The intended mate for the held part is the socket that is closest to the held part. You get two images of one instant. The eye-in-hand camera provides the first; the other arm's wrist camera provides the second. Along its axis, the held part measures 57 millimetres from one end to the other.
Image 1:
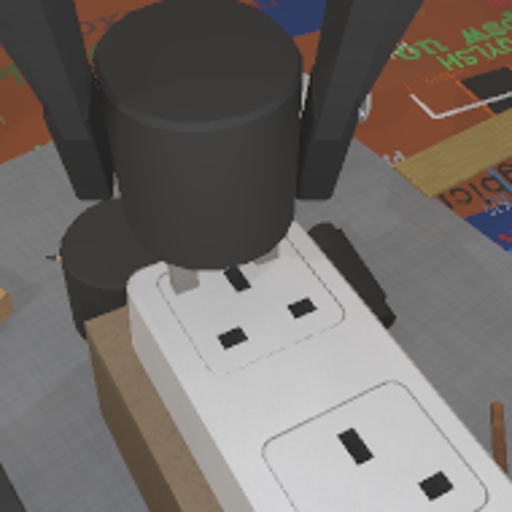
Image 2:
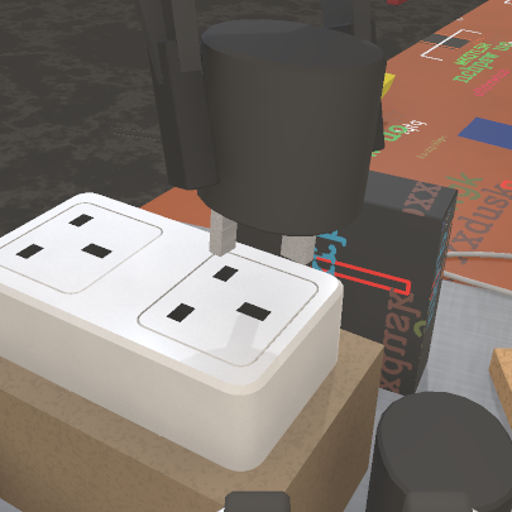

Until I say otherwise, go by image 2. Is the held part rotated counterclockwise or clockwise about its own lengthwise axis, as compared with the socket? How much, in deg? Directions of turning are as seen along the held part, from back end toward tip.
Clockwise, 5°
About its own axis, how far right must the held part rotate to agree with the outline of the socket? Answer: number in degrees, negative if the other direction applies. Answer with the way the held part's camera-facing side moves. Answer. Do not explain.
5
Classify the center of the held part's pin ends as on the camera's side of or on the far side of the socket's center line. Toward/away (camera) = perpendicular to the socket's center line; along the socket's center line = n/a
Far side
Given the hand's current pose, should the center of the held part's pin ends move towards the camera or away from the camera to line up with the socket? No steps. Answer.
Towards
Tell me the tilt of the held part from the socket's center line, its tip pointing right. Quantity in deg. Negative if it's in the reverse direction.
-4
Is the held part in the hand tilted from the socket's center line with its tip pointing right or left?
Left
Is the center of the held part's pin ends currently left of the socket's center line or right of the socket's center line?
Right
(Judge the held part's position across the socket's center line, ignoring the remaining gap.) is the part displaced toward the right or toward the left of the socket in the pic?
toward the right
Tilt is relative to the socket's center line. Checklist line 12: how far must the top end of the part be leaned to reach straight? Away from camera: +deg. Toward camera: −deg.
-2°
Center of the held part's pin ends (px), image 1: (210,246)
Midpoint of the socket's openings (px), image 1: (250,297)
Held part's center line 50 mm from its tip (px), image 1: (198,85)
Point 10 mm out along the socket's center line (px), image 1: (253,275)
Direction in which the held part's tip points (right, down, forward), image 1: [0.04, 0.61, 0.79]
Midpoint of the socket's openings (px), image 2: (231,302)
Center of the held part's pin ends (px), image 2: (274,248)
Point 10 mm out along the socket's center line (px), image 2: (231,274)
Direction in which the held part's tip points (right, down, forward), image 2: [-0.11, 0.87, 0.49]
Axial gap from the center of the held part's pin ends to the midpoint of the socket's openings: 17 mm
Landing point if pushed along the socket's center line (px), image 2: (273,297)
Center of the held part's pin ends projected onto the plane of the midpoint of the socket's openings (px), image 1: (208,286)
